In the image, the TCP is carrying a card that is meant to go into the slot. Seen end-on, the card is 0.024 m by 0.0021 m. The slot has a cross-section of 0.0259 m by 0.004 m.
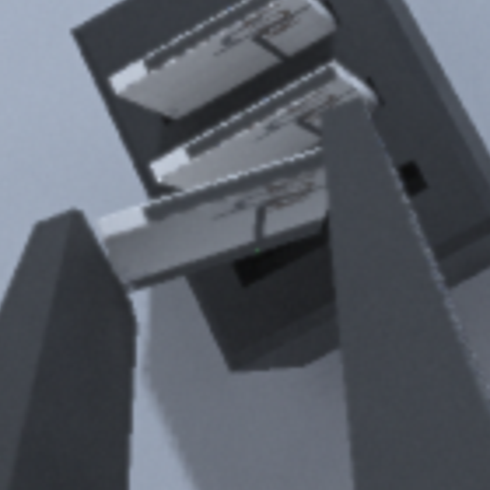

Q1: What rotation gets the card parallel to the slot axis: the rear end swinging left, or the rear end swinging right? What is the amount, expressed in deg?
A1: left, 16°
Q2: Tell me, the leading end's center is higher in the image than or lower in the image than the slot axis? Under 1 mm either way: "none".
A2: lower
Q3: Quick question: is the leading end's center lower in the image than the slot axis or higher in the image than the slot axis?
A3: lower
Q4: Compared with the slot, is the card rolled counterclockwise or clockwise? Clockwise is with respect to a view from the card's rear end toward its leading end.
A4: clockwise
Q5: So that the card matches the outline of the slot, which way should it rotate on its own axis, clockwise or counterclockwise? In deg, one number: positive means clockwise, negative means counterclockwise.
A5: -8
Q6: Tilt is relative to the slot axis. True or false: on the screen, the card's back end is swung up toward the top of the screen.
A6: True
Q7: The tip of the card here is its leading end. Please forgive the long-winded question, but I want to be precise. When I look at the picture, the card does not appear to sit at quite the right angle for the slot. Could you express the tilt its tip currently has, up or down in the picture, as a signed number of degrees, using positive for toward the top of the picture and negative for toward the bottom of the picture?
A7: -8°
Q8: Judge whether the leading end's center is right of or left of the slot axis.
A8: left
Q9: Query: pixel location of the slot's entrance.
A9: (328, 224)
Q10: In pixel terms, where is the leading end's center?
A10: (219, 255)
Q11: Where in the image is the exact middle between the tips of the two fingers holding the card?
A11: (225, 211)
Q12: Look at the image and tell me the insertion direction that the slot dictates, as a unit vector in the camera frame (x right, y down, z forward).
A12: [0.28, 0.23, 0.93]
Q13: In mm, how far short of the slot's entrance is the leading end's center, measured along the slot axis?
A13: Unclear from nearly end-on: roughly 1 to 21 mm. A look from the side would settle it.
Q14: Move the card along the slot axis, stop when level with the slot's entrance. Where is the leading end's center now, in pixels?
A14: (243, 259)
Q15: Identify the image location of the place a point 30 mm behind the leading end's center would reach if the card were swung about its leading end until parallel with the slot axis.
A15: (132, 240)
